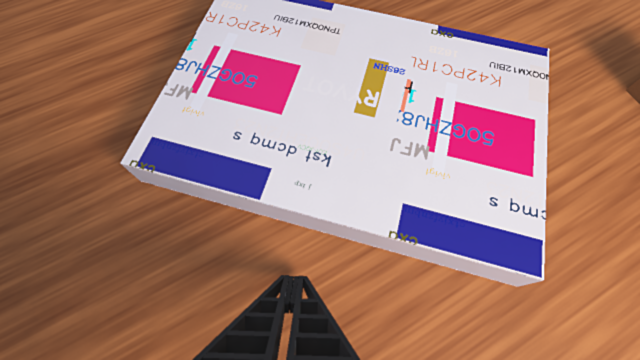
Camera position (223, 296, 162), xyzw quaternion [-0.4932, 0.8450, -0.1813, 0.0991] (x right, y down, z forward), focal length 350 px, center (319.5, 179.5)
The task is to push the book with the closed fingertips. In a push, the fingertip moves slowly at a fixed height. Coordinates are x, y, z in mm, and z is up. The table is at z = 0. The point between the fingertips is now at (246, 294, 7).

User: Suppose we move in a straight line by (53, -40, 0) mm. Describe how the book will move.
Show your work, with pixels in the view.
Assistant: The push goes from (294, 280) to (314, 145).
In the view, it goes mostly up.
The center of mass is at (351, 112).
The push's line passes left of the center of mass.
Pushing up, left of the center of mass, turns it clockwise.
Answer: It slides, and turns clockwise by about 5° (seen from above).
